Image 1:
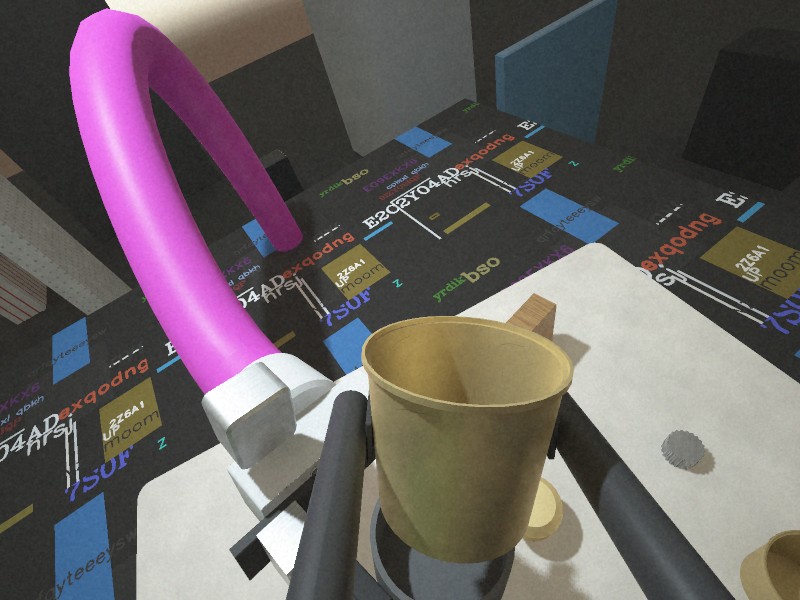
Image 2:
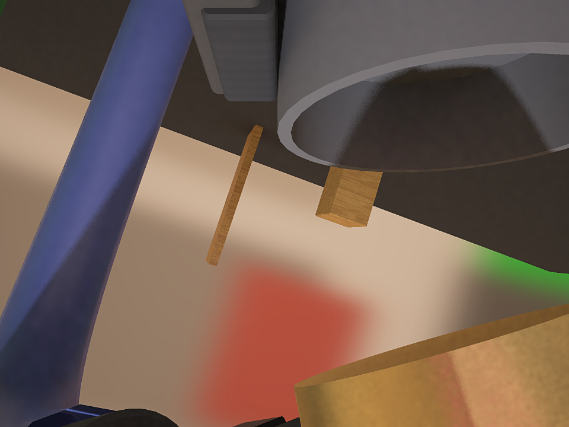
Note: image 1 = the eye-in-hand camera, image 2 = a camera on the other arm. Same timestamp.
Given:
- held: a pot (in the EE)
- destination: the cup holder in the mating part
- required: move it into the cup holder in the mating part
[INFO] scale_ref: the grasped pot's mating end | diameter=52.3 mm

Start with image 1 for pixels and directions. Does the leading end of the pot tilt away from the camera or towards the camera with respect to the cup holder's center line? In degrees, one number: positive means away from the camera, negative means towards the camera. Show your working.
If it were straight, the pot would be seen about 28° from end-on
It's seen about 47° from end-on
Its tail end leans 47 - 28 = 19° away from the camera, so its leading end points towards the camera
Final answer: -19
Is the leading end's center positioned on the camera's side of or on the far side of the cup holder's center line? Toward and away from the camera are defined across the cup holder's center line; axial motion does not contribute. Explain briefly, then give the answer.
Image 1: leading end at (453, 494), cup holder at (441, 528)
Image 2: leading end at (431, 344), cup holder at (444, 132)
Let g be the gap along the axis, d the offset away from image 1's camera, and s the offset to the right in image 1
s ≈ 3.5 mm
In image 1 it looks 10.9 mm out along the axis: 0.41 g + 0.91 d - 0.02 s = 10.9
In image 2 it looks 37.7 mm out along the axis: 0.95 g - 0.06 d + 0.3 s = 37.7
Solving: g = 38.3 mm, d = -5.2 mm
Final answer: camera's side
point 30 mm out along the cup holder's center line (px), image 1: (443, 491)
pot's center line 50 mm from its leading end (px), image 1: (462, 367)
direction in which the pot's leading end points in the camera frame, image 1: [-0.02, 0.95, 0.30]
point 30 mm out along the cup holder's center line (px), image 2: (453, 300)
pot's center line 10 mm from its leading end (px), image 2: (452, 401)
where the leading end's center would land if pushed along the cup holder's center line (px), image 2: (422, 141)
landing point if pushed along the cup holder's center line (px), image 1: (448, 542)
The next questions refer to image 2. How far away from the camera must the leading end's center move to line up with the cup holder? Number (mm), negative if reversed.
-4.5
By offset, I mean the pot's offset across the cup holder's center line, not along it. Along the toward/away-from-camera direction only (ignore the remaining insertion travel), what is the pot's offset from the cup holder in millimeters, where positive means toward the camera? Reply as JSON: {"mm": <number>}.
{"mm": -4.5}
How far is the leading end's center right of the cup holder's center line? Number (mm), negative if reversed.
-4.0
